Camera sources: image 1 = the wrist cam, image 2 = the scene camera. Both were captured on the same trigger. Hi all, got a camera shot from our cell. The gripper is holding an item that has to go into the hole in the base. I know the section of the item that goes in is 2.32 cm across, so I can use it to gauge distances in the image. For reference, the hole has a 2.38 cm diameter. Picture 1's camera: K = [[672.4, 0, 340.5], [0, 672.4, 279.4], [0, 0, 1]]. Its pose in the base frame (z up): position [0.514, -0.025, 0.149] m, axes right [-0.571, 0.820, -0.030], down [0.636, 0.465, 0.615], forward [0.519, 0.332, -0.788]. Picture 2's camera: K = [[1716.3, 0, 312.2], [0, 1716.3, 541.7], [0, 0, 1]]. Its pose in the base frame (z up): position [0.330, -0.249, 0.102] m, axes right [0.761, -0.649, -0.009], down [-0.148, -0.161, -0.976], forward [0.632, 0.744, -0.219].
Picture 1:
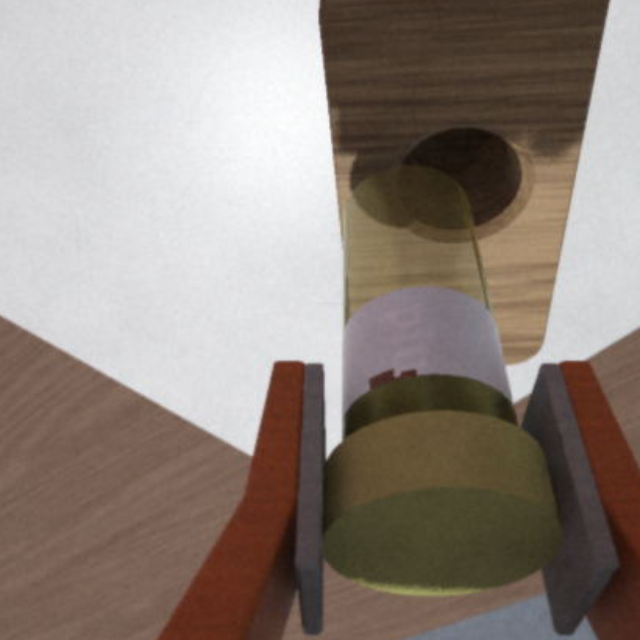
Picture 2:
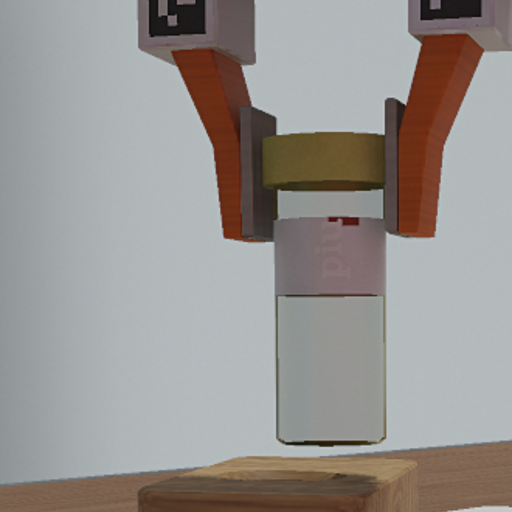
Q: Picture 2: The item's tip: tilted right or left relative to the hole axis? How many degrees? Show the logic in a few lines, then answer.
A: Tip at (331, 443)
50 mm back along its center line: (329, 201)
If it were straight, that would be at (333, 201)
The difference has a component of 4.0 px left
At about 4.83 px/mm, that's 4.0 / 4.83 = 0.8 mm
Its back end leans asin(0.8 / 50) = 1° that way, so its tip points right
=> Right, 1°

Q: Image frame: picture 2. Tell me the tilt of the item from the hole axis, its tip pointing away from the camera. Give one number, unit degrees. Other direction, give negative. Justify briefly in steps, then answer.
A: If it were straight, the item would be seen about 86° from end-on
It's seen about 86° from end-on
Its back end leans 86 - 86 = 0°
=> 0

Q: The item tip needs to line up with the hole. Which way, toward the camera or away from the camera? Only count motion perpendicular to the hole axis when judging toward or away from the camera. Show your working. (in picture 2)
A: Picture 2: tip at (331, 443), hole at (281, 475)
Picture 1: tip at (406, 215), hole at (460, 188)
Let g be the gap along the axis, d the offset away from picture 2's camera, and s the offset to the right in picture 2
s ≈ 10.4 mm
In picture 2 it looks 6.9 mm out along the axis: 1.0 g + 0.08 d = 6.9
In picture 1 it looks 2.9 mm out along the axis: 0.6 g + 0.8 d = 2.9
Solving: g = 7.0 mm, d = -1.6 mm
=> Away

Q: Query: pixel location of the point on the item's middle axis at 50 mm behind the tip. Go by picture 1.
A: (431, 453)

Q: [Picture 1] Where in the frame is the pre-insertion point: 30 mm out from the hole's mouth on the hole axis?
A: (480, 300)

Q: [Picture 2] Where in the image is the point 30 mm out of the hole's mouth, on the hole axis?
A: (282, 332)

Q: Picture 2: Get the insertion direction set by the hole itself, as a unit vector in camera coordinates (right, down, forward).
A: [-0.01, 0.99, 0.12]

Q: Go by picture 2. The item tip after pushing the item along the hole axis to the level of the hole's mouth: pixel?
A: (331, 476)

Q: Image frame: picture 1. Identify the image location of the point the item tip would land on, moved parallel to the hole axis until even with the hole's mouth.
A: (404, 192)
